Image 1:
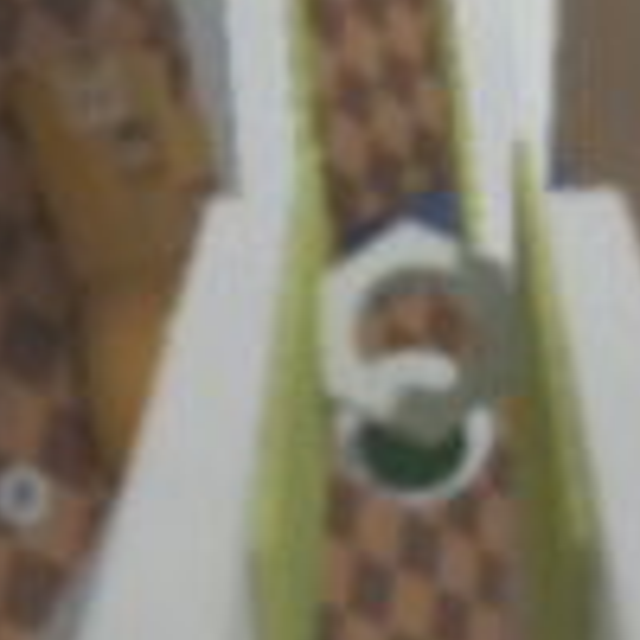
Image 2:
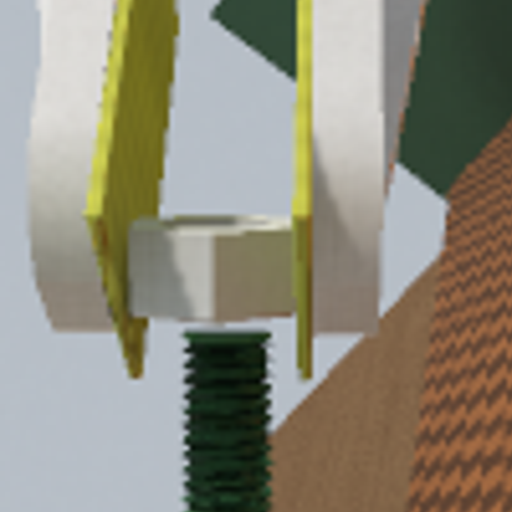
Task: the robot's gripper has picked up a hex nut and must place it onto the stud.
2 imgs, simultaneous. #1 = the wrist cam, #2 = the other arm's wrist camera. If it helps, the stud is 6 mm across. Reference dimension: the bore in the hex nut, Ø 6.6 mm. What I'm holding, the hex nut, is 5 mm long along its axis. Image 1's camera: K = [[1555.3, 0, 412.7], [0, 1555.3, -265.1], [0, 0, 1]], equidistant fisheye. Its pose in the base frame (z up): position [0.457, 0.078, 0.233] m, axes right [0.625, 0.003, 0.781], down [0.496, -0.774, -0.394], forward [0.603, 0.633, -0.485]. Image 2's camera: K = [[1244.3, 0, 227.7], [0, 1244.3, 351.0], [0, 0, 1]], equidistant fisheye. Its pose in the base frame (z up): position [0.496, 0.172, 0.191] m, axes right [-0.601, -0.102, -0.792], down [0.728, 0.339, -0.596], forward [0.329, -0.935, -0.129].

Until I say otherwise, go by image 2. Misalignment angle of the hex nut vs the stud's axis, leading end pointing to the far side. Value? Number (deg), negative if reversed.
8

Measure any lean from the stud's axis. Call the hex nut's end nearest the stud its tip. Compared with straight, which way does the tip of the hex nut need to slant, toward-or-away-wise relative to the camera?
Toward the camera

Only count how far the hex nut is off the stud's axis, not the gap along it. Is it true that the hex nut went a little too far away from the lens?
No

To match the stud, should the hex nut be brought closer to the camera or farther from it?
Farther
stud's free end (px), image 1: [414, 441]
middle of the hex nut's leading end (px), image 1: [418, 343]
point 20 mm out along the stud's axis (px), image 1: [417, 459]
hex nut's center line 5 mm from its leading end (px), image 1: [418, 328]
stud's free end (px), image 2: [227, 331]
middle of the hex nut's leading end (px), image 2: [214, 308]
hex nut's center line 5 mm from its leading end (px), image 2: [213, 224]
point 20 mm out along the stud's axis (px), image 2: [226, 19]
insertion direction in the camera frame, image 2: [0.00, 1.00, 0.07]
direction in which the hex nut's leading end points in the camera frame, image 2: [0.01, 0.98, 0.21]
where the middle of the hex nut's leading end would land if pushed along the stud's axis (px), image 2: [214, 337]
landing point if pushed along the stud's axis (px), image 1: [418, 344]

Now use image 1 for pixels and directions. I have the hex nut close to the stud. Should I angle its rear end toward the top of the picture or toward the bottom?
Bottom

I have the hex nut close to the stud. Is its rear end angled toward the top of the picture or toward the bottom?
Top
